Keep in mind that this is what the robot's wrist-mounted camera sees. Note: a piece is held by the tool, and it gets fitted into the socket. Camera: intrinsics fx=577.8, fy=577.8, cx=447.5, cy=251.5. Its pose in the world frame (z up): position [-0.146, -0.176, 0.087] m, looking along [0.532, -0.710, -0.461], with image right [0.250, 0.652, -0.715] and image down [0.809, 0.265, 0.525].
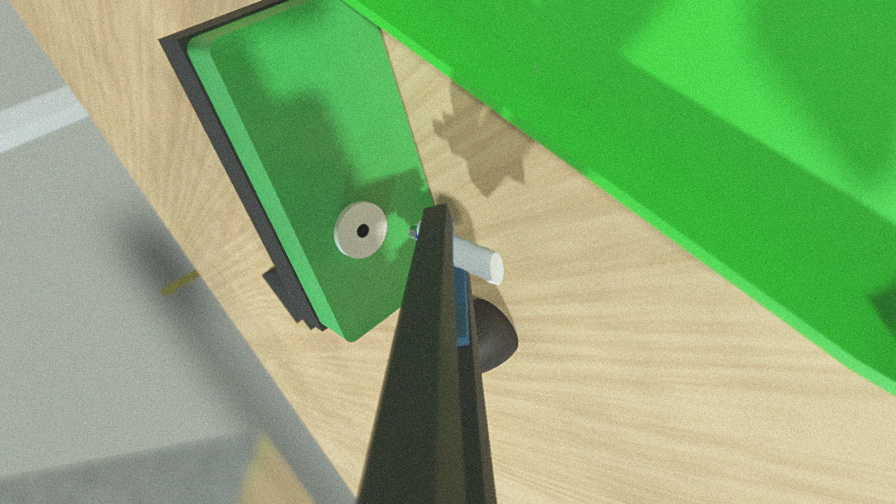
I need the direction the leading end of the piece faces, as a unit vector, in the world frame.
[-0.11, -0.99, 0.05]
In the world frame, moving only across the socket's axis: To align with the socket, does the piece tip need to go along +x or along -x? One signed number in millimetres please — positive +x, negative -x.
-2.1
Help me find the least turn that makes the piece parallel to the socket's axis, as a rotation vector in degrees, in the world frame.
[3, 0, 7]
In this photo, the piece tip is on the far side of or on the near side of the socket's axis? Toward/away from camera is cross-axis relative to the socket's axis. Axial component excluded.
Far side
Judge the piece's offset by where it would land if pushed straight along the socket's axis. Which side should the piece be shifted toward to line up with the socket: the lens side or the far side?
the lens side
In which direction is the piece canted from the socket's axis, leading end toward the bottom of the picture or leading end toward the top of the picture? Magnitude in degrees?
Up, 2°
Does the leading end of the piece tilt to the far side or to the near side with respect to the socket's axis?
Near side
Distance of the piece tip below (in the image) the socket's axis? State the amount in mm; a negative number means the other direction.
-5.2
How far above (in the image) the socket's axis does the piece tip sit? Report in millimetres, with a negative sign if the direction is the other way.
5.2
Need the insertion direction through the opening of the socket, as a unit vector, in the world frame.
[0.00, -1.00, 0.00]
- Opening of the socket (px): x=363, y=230
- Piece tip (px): x=412, y=230
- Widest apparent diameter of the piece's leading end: 11 px
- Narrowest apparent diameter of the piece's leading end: 7 px
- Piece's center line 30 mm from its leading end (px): x=496, y=268
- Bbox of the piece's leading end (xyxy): [408, 225, 416, 235]
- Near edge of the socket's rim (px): x=357, y=228
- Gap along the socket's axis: 10.8 mm
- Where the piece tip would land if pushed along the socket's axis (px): x=389, y=221
